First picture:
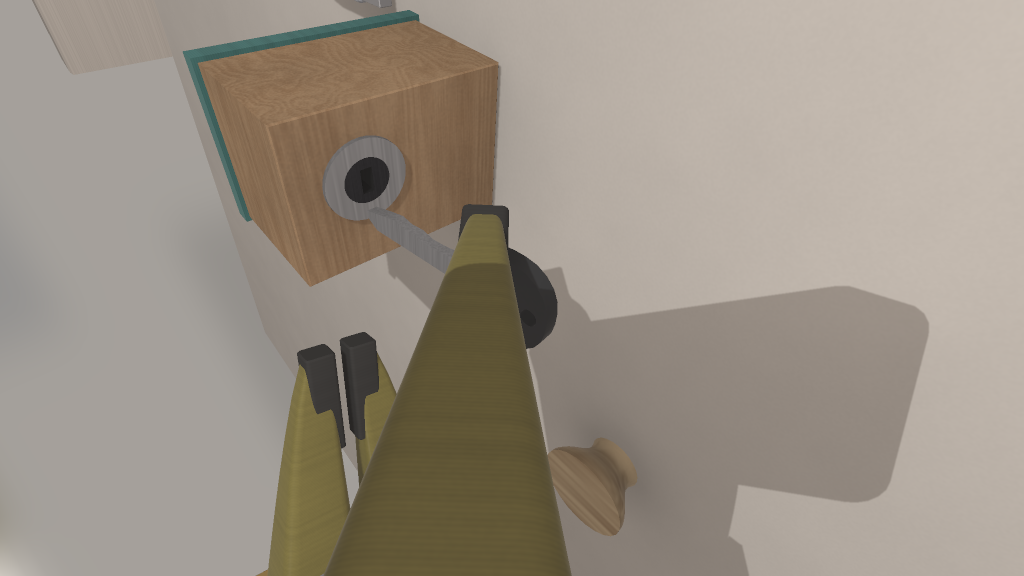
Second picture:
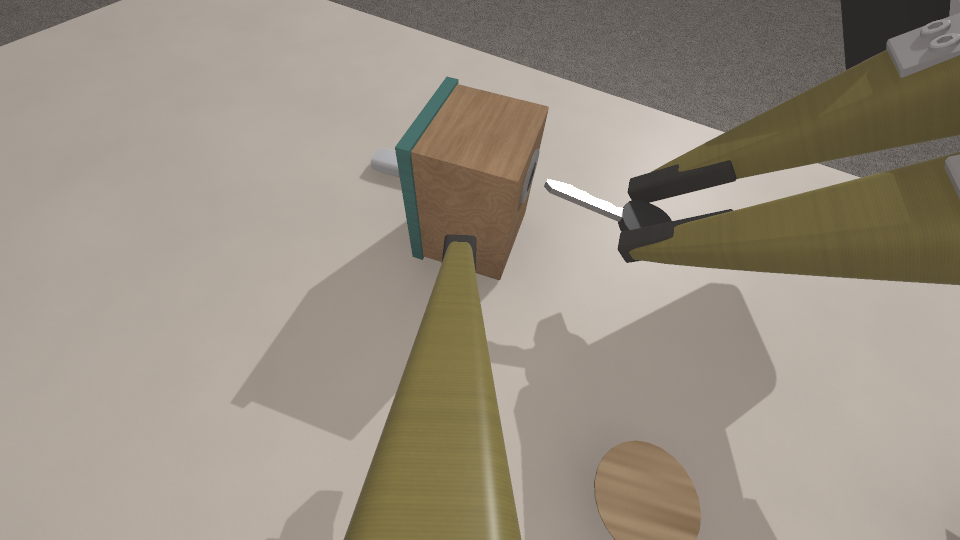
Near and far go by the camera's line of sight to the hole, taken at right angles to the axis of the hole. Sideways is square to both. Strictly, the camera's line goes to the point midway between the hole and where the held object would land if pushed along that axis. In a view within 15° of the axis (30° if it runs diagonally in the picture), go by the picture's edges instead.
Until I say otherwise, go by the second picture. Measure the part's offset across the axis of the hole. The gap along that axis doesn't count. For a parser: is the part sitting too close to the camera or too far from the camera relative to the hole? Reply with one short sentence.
It is too close to the camera.

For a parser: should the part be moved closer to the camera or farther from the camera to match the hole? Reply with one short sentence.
It should be moved farther from the camera.

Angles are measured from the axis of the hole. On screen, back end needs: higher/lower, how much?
Higher, 7.0°

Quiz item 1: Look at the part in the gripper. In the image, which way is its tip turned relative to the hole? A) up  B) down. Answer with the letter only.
A

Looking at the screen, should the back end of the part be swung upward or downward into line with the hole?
upward

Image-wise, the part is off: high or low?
Low

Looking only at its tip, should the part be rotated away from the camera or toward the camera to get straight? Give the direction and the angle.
Away from the camera, 6.0°

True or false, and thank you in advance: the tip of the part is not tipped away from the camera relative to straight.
True
